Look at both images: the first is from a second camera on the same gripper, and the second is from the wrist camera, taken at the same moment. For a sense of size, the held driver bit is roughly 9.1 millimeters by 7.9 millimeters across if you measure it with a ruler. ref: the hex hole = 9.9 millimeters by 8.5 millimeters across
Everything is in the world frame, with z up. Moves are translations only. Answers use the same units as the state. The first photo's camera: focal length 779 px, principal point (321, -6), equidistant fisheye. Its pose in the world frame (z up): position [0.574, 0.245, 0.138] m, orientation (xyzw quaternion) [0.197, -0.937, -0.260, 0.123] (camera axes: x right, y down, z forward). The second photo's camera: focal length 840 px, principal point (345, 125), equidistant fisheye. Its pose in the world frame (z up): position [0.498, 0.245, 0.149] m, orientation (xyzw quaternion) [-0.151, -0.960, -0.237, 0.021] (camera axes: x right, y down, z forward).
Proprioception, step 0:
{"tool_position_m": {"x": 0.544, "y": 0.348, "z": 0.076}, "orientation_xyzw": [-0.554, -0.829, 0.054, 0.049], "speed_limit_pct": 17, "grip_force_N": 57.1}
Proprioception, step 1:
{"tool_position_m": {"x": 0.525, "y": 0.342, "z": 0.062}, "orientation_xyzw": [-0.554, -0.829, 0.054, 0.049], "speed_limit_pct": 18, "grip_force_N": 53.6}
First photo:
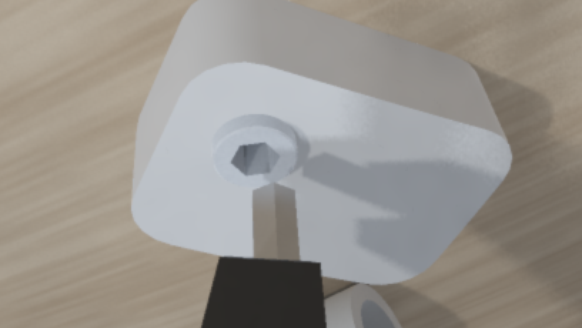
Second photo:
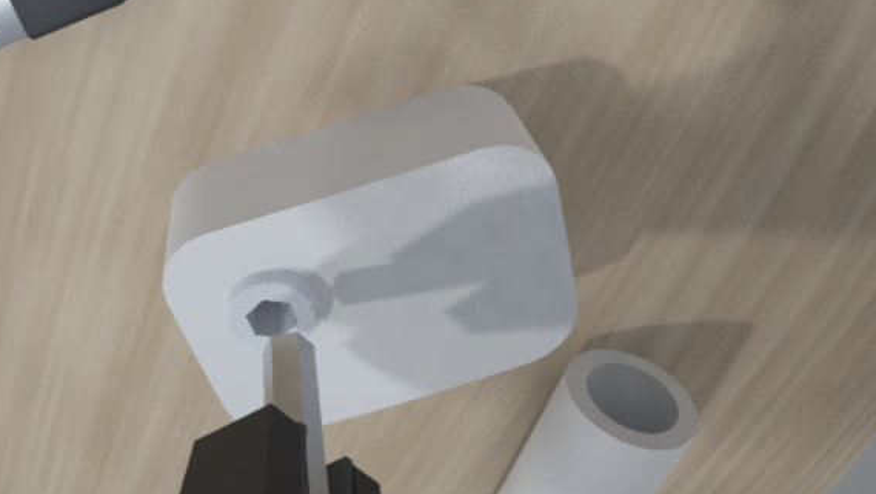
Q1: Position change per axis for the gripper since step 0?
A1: {"x": -0.019, "y": -0.006, "z": -0.014}

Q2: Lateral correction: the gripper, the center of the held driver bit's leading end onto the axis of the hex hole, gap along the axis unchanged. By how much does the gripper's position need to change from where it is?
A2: {"x": 0.003, "y": 0.000, "z": 0.000}
